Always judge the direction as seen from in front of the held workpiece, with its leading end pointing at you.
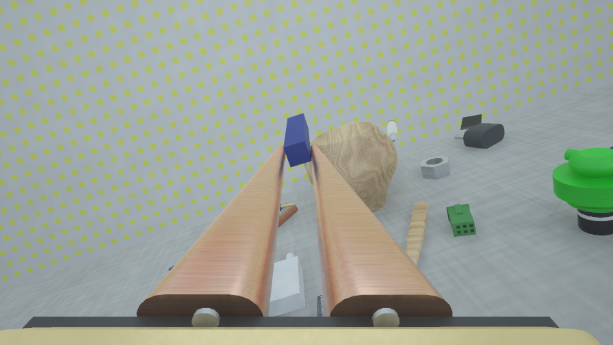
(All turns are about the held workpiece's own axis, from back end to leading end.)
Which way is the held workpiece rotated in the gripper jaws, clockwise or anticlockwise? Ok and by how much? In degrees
clockwise, 19 deg
